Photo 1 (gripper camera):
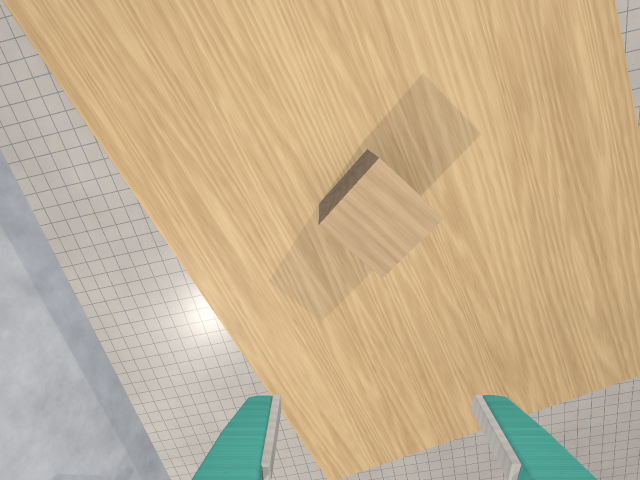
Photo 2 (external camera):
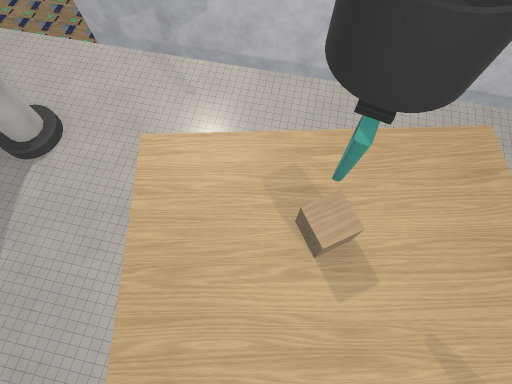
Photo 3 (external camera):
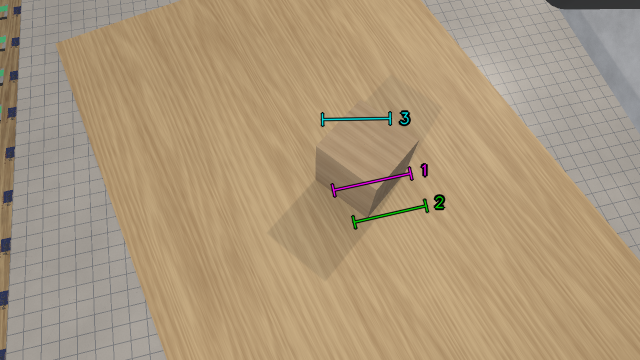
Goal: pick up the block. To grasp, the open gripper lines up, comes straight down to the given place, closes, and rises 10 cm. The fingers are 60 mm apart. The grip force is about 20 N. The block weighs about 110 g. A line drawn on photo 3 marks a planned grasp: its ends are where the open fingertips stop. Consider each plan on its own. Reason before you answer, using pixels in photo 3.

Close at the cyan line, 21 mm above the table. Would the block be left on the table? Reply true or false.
Open fingertips: (322, 119) and (390, 118)
Way in: clear.
Between the pads: nothing. They close 3 mm to the side of it.
Answer: true

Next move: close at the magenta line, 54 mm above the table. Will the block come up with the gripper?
Open fingertips: (333, 190) and (410, 173)
Way in: clear.
The fingers overlap it by 6 mm from their tips.
They meet a corner or a slope.
That's too steep for friction to hold.
Answer: No
